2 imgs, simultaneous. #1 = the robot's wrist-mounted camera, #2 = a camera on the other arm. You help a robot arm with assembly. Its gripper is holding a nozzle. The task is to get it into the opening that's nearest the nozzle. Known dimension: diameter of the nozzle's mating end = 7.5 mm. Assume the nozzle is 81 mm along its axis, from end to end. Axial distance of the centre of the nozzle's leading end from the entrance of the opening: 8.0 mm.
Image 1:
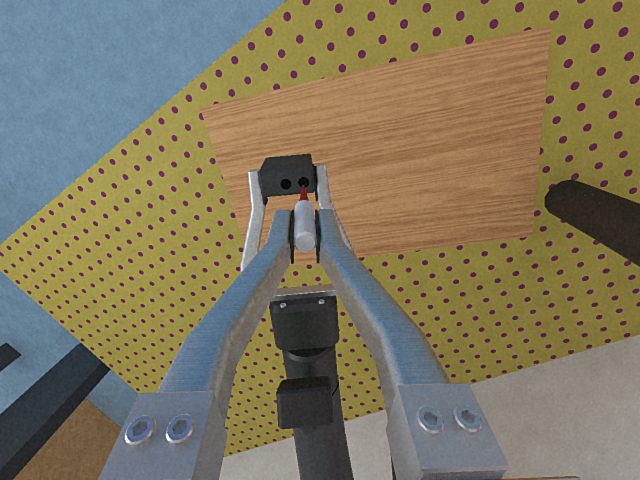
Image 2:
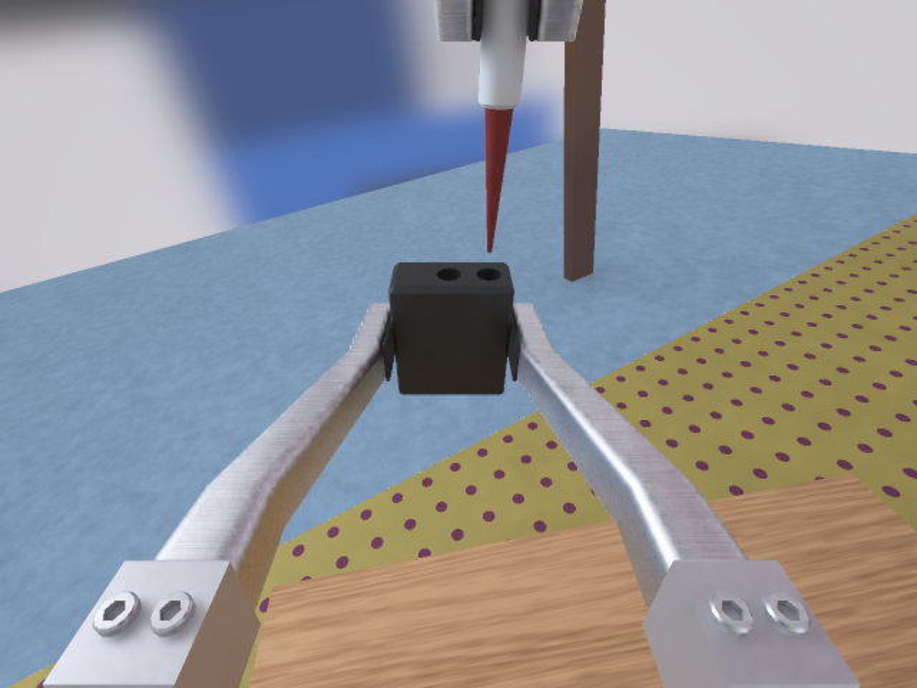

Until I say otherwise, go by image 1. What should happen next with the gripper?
It's lined up and straight, so slide it straight in.
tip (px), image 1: (303, 185)
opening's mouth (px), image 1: (303, 182)
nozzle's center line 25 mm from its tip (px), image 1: (303, 198)
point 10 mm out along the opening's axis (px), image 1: (303, 186)
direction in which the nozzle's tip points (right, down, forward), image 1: [-0.05, -0.45, 0.89]
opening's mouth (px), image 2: (488, 274)
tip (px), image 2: (489, 251)
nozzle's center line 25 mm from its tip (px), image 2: (495, 169)
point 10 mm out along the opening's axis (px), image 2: (490, 245)
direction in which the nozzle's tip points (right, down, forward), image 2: [-0.01, 0.80, 0.60]
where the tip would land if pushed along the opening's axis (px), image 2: (488, 274)
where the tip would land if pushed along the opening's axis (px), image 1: (303, 182)
